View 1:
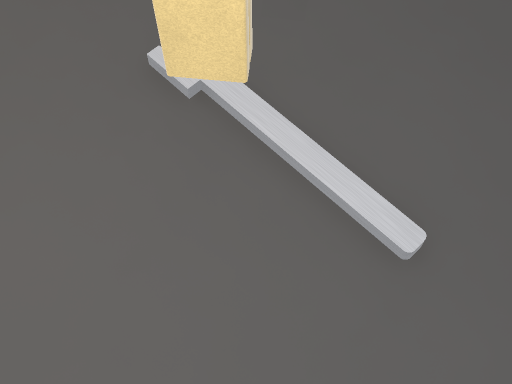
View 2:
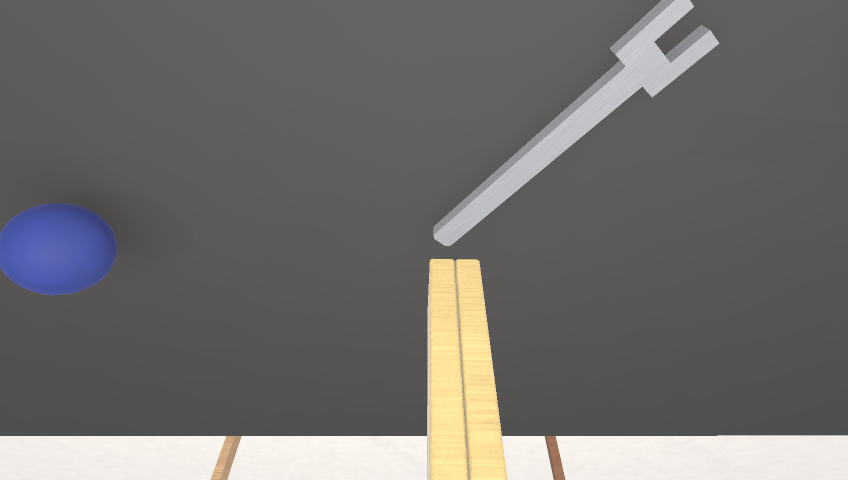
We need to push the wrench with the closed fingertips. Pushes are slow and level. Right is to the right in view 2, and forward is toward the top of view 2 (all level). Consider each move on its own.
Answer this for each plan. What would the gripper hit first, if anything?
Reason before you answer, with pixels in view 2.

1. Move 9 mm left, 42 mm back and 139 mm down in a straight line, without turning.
Path of the gripper's tip: (451, 284) to (426, 165)
Height above the table: 129 mm to -10 mm
After 135 mm, a finger hits the table at (429, 153).
Answer: The table

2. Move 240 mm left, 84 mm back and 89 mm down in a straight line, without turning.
Path of the gripper's tip: (451, 284) to (38, 267)
Height above the table: 129 mm to 40 mm
After 236 mm, a finger hits the ball at (61, 277).
Answer: The ball

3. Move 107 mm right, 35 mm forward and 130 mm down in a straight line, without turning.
Path of the gripper's tip: (451, 284) to (665, 36)
Height above the table: 129 mm to -1 mm
After 160 mm, a finger hits the wrench at (660, 72).
Answer: The wrench
